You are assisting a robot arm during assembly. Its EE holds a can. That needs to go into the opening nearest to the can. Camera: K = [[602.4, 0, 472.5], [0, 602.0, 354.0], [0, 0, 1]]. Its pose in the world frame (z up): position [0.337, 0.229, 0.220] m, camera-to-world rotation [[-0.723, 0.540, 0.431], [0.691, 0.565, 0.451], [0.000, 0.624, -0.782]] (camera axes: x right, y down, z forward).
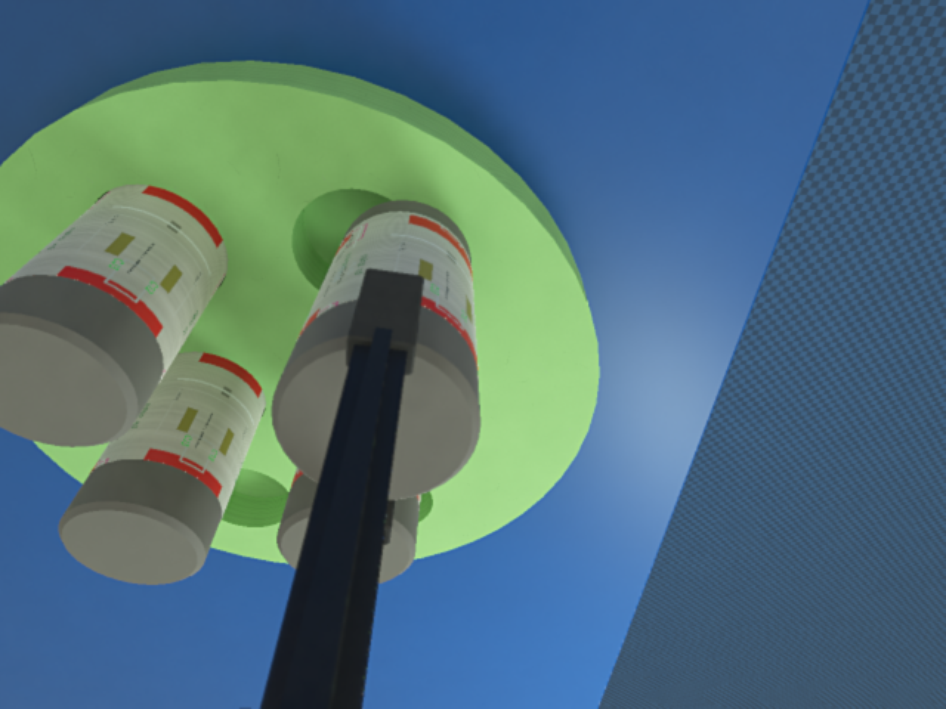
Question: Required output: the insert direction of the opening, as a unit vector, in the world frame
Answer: [0.00, 0.00, -1.00]
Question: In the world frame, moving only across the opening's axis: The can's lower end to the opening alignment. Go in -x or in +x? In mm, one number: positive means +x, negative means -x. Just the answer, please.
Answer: 10.9
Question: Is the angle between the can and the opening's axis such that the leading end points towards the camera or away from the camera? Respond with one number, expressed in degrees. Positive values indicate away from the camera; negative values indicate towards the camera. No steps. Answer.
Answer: 8
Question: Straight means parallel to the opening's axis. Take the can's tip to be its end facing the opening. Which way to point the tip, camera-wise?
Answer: Toward the camera.
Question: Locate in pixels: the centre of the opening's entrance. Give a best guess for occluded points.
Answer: [359, 251]
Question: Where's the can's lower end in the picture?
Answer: [406, 262]
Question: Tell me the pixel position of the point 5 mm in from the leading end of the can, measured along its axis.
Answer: [405, 268]
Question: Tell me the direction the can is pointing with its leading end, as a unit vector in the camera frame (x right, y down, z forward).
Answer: [-0.02, -0.52, 0.86]
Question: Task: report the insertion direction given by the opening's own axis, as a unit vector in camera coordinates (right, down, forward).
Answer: [0.00, -0.62, 0.78]
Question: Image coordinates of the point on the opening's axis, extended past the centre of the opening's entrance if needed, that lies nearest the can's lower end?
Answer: [357, 256]
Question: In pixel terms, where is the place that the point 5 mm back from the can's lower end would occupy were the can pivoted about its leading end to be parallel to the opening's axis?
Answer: [405, 269]
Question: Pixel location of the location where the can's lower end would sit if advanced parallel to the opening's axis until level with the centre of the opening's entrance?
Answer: [407, 257]
